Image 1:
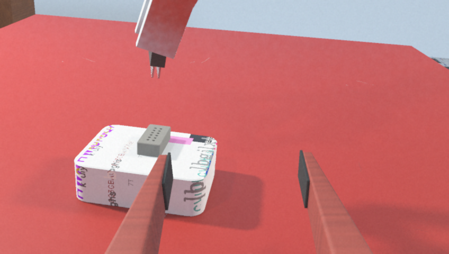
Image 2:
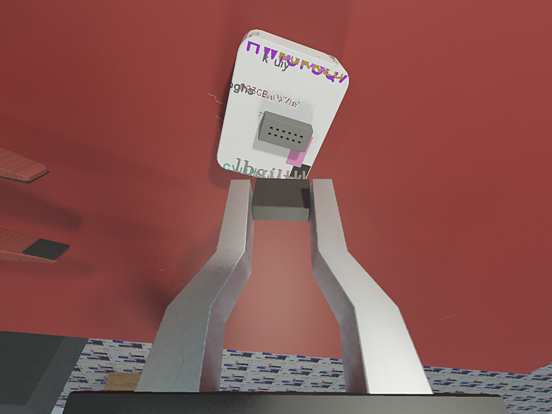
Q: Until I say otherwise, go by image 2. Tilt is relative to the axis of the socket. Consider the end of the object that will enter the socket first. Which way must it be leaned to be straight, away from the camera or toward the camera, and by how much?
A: Away from the camera, 5.8°
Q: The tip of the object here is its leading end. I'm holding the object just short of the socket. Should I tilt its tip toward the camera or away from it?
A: Away from the camera.
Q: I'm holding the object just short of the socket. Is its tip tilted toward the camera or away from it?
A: Toward the camera.
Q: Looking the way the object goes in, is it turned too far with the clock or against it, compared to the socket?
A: Against it
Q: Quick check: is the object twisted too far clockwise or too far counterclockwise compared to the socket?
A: counterclockwise
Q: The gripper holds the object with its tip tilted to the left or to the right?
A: The tip is tilted to the right.
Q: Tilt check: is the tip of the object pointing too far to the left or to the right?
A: right
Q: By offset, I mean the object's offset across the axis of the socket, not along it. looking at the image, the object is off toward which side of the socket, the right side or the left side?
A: the left side
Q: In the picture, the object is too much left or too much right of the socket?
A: Too much left
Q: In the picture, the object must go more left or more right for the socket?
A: More right
